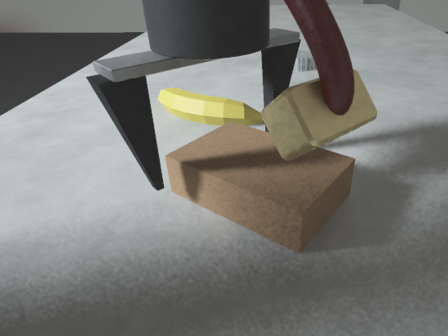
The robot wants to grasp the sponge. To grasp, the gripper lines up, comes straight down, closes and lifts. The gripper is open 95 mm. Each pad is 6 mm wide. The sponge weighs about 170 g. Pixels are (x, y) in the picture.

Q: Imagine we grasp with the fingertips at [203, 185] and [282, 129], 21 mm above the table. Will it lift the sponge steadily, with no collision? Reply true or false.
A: true
